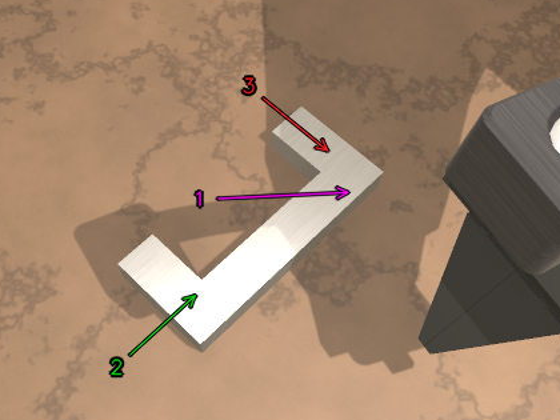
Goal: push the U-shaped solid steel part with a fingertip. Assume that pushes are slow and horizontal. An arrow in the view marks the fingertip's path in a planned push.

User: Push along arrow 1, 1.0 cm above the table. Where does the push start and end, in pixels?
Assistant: From [217, 198] to [347, 192]

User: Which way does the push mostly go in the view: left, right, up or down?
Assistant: right

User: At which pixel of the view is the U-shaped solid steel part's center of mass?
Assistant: [264, 232]

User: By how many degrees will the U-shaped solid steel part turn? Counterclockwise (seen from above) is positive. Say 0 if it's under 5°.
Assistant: -16
